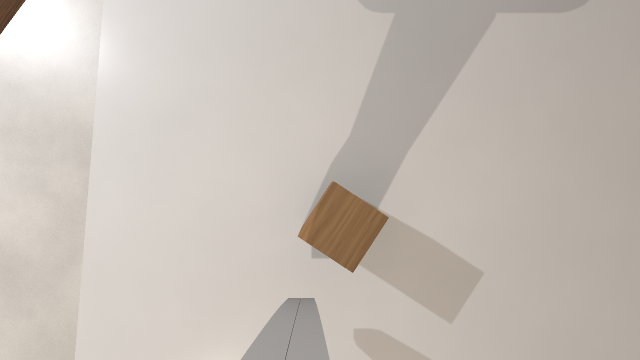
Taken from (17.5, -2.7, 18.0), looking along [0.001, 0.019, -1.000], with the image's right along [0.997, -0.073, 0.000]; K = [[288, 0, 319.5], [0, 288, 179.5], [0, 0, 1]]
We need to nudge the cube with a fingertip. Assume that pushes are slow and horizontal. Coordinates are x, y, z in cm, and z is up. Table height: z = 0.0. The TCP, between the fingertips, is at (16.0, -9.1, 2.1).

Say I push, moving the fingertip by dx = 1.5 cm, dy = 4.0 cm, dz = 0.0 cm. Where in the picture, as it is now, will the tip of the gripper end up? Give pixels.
(324, 228)

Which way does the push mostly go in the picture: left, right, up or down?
up

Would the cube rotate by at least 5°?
Yes

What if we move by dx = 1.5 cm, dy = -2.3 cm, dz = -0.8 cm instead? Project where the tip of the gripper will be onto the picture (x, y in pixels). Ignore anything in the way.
(331, 337)
